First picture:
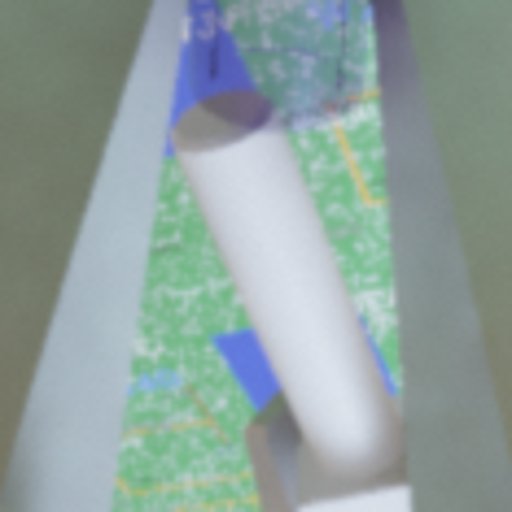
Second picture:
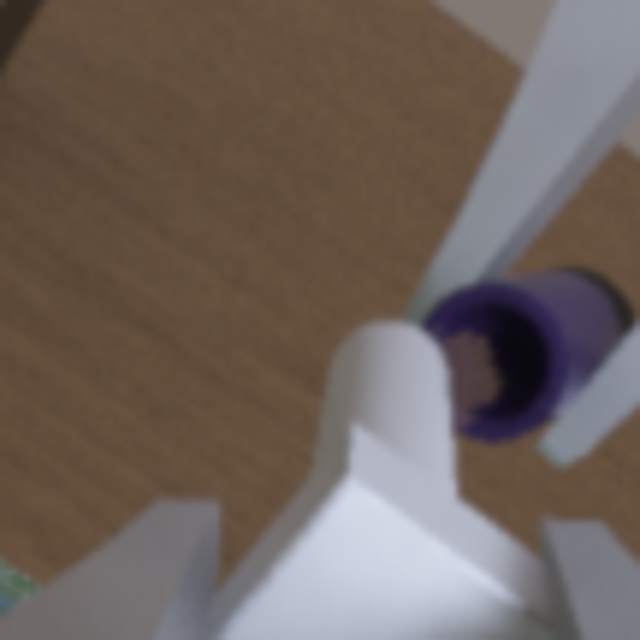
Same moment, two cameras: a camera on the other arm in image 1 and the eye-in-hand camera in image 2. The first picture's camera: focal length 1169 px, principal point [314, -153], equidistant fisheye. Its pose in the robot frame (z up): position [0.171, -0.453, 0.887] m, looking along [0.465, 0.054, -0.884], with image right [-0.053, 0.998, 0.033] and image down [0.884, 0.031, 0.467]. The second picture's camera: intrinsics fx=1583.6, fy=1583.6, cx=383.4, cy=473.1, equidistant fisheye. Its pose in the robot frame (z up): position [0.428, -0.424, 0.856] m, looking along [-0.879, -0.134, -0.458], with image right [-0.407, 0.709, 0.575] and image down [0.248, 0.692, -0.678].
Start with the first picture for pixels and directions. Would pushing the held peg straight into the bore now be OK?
No. Swing the held peg's tail end 20° left and 5° away from the camera, pivoting on its leading end. Move the held peg 7 mm right and 7 mm towards the camera. Then slide it straight in.
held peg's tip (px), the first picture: [218, 114]
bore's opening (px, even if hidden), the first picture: [276, 85]
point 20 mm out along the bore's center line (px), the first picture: [271, 222]
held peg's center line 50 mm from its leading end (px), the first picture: [340, 398]
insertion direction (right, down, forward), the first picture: [0.05, -0.93, -0.35]
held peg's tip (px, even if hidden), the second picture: [388, 375]
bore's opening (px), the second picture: [488, 363]
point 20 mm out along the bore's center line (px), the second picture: [438, 381]
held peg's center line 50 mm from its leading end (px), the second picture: [380, 536]
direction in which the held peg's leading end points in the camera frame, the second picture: [0.02, -0.33, 0.94]
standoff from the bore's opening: 9 mm
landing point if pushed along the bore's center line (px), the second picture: [412, 368]
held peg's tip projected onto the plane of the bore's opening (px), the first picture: [219, 52]
